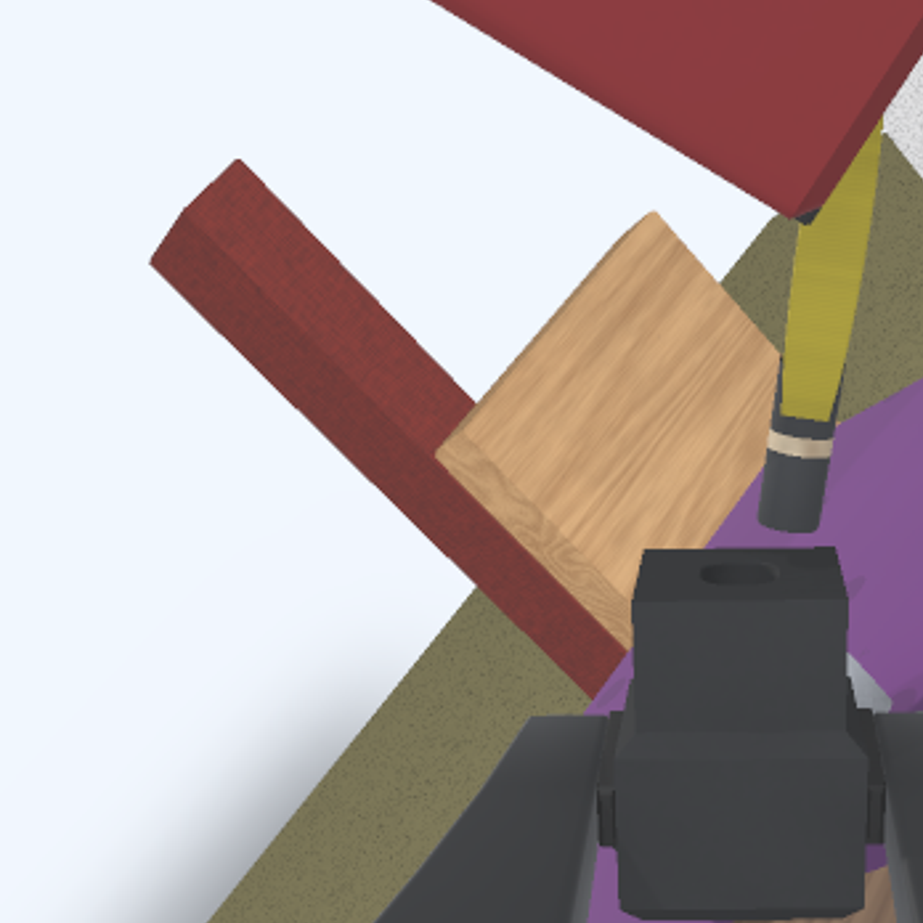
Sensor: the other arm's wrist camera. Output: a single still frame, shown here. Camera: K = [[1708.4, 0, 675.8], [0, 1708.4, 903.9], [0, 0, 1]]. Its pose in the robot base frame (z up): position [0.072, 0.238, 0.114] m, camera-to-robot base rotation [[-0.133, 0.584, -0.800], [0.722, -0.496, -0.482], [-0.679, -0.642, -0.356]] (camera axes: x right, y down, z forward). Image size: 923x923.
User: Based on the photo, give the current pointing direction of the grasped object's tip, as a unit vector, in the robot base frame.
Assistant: [0.18, -0.74, -0.64]
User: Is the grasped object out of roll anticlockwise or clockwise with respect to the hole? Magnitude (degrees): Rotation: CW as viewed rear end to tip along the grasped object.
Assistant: Clockwise, 3°
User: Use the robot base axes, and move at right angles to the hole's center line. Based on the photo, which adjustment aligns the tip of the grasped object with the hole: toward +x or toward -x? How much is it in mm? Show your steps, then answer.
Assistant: Move to the right ≈ -3.5 mm, along [-0.09, 0.75, -0.66]
Move away from the viewer ≈ -2.0 mm, along [-0.97, -0.21, -0.10]
x: -3.5 × -0.09 + -2.0 × -0.97 = 2.3 mm
=> +x, 2.3 mm
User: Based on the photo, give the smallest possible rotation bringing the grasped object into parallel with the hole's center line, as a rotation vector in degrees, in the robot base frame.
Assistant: [8, 0, 3]
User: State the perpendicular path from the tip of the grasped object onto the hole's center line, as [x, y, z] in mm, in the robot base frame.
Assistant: [2.3, -2.2, 2.5]
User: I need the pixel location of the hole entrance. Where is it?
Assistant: (739, 572)
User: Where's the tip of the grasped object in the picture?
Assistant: (787, 521)
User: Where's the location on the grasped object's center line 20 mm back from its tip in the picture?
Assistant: (832, 231)
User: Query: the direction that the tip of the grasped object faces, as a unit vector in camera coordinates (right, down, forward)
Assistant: [-0.12, 0.89, 0.44]
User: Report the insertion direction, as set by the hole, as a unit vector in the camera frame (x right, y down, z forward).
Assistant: [0.02, 0.92, 0.40]
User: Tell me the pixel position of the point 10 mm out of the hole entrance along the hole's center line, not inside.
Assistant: (738, 432)
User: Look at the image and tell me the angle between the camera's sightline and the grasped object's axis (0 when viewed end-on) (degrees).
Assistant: 77°
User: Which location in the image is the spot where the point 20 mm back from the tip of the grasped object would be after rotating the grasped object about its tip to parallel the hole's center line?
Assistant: (789, 228)
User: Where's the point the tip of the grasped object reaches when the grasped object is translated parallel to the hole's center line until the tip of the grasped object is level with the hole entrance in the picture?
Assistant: (787, 566)
